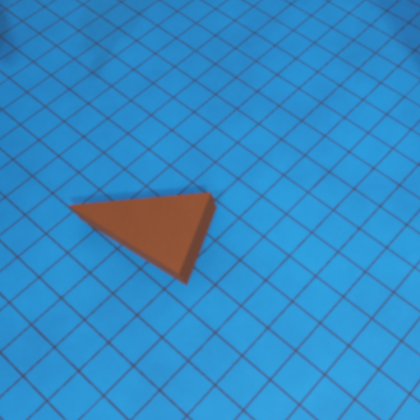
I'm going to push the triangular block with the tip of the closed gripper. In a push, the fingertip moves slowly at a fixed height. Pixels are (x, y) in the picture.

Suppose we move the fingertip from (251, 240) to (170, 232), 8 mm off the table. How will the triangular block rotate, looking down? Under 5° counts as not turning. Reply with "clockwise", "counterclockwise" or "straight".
straight
